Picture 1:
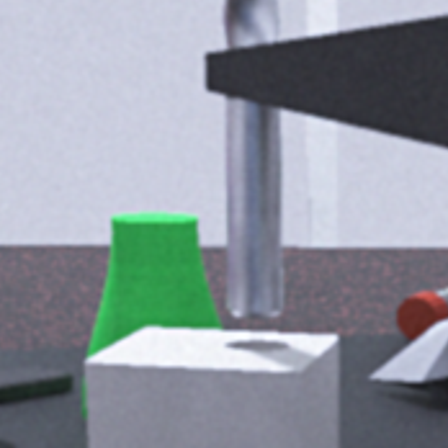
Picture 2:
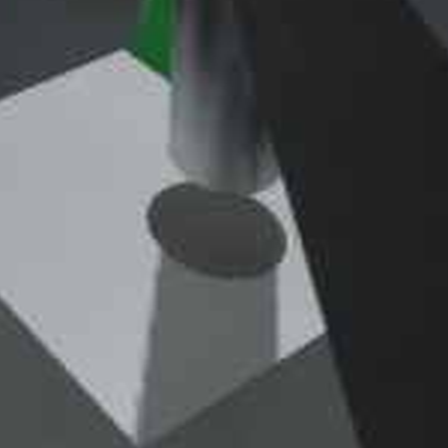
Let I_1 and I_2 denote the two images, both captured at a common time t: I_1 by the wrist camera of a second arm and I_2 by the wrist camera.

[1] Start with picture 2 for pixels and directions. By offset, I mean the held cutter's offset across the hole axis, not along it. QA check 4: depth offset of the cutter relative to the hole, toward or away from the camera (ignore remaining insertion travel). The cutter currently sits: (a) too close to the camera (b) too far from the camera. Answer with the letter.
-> b
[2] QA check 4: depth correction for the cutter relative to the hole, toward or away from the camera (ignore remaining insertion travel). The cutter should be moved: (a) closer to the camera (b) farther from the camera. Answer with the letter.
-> a
